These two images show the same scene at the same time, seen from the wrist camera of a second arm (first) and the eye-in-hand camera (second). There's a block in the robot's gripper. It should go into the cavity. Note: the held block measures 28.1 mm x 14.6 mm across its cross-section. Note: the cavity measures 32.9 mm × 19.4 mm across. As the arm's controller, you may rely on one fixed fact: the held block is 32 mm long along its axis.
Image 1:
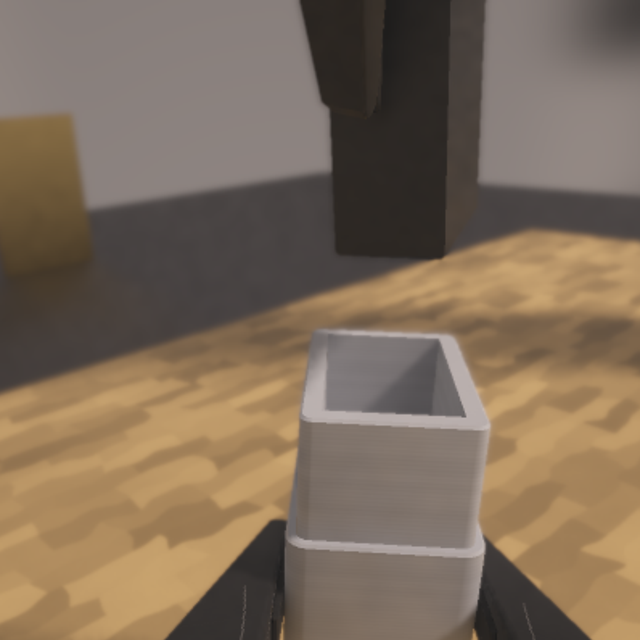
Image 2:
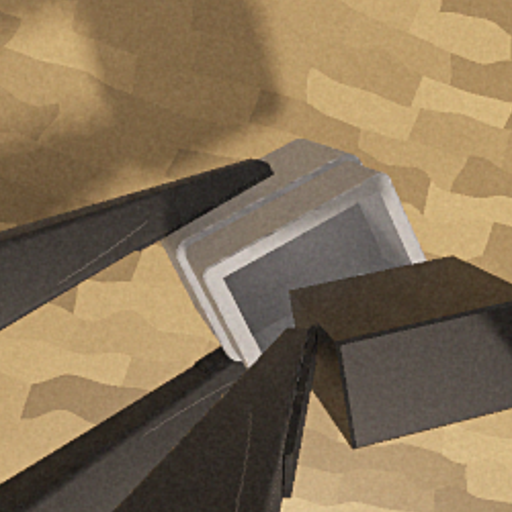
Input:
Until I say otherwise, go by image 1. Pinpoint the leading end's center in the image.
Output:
(412, 232)

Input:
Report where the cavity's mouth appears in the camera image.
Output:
(388, 369)

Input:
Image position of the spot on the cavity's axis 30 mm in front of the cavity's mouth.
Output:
(403, 168)

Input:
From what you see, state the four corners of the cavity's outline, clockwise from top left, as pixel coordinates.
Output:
(328, 333), (439, 338), (466, 417), (321, 410)

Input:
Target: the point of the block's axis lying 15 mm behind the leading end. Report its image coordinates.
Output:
(412, 123)

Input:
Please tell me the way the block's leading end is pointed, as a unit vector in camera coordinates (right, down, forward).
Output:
[0.06, 0.90, 0.43]

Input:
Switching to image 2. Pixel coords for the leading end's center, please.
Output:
(378, 314)

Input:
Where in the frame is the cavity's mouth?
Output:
(324, 278)

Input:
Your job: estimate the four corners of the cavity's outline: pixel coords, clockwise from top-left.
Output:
(222, 277), (379, 190), (419, 279), (268, 367)

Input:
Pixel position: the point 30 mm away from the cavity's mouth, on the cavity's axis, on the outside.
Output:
(385, 324)

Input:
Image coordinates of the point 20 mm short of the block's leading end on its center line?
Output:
(417, 346)

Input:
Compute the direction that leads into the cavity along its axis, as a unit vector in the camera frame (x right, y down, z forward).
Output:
[-0.33, -0.11, 0.94]

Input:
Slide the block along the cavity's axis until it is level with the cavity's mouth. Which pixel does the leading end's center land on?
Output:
(336, 283)

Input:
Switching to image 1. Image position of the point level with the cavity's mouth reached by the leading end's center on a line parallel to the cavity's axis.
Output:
(401, 366)

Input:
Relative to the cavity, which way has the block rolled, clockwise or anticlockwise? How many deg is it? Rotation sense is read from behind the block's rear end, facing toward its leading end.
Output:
16.9° clockwise

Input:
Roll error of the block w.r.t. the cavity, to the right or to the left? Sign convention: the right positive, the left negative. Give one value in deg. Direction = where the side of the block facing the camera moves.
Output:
-16.9

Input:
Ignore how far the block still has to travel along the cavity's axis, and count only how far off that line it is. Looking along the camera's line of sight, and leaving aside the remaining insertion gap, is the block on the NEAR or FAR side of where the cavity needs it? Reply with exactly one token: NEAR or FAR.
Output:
FAR

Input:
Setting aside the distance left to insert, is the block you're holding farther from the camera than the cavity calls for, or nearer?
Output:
Farther

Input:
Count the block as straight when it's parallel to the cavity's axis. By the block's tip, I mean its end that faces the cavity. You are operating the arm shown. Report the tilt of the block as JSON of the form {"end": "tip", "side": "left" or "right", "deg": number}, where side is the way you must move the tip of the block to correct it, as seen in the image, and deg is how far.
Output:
{"end": "tip", "side": "left", "deg": 4.5}

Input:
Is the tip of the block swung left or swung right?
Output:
It's swung right.

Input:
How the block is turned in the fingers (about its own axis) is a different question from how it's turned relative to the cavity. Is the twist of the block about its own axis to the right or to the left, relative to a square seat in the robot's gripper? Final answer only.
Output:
Right

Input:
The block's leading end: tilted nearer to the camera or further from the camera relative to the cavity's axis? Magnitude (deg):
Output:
4.1° further

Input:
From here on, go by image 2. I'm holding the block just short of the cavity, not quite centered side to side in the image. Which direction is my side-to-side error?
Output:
Rightward.

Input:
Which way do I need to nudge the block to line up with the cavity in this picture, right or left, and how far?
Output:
Left, 2 mm
